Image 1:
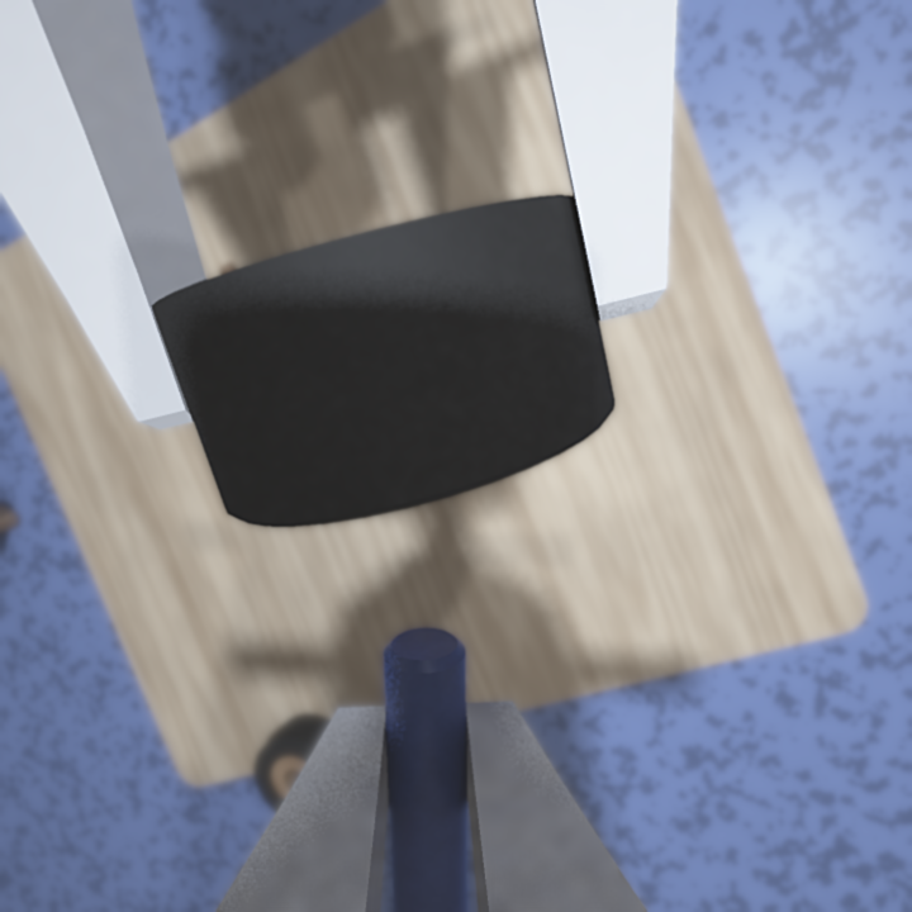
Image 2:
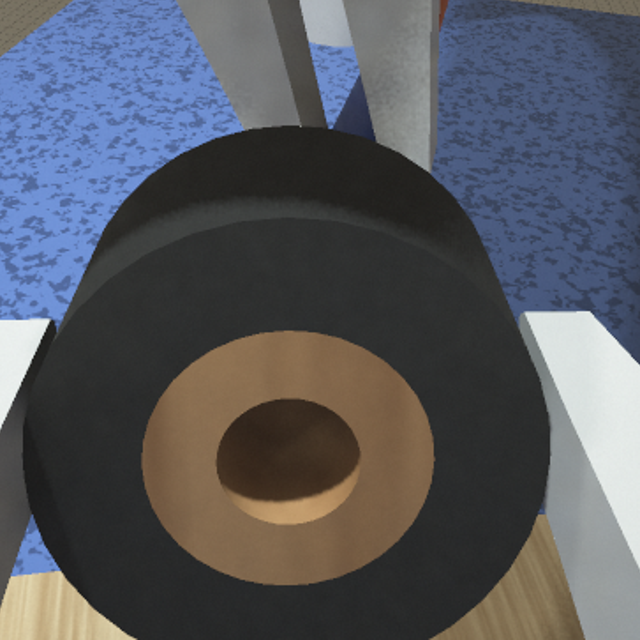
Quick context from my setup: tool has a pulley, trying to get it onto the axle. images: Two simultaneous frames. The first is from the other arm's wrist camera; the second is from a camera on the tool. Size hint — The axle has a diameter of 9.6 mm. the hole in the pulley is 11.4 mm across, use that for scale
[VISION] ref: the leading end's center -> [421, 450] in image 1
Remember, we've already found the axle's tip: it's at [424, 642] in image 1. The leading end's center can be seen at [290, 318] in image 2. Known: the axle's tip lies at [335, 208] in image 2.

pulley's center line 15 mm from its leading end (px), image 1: [382, 311]
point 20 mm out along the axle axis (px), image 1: [420, 473]
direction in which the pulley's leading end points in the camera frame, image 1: [0.25, 0.94, 0.23]
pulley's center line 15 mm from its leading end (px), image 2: [289, 417]
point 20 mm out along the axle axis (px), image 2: [297, 301]
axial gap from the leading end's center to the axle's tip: 22.5 mm
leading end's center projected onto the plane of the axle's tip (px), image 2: [334, 210]
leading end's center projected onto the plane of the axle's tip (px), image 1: [425, 641]

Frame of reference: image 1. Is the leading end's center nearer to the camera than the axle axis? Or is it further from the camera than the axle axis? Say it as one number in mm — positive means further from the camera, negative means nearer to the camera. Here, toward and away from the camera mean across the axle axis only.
0.3

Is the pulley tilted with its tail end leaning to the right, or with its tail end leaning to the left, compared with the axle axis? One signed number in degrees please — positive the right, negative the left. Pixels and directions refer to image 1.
-14

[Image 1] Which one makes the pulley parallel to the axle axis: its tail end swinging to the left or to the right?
right
